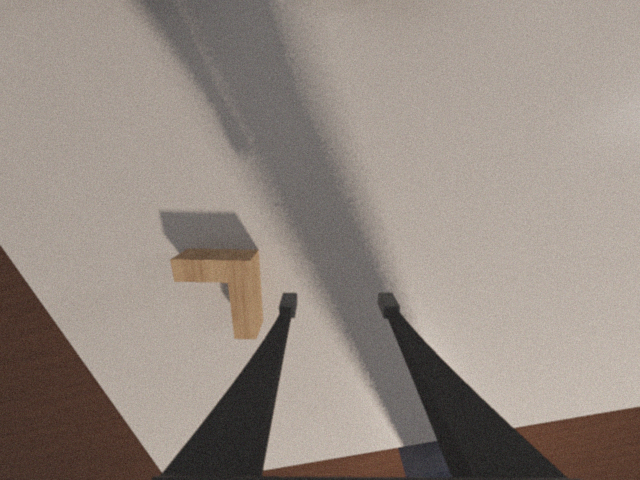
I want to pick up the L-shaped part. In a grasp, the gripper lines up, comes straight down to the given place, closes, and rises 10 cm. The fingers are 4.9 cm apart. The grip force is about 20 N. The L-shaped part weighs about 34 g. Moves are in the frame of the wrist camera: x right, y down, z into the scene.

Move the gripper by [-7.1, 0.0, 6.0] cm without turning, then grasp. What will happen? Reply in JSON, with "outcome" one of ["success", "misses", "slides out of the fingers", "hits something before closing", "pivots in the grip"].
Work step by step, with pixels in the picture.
Open fingertips: [222, 280] and [278, 281]
Their height above the table: 0.9 cm
Way in: clear.
The fingers overlap it by 1.6 cm from their tips.
Width at the pads: 1.9 cm
Once gripped, the pads press on it head-on.
Weight: about 34 g
Center of mass: [232, 283], 1.2 cm horizontally from the middle of where it's gripped
The pads can hold that.
Answer: {"outcome": "success"}
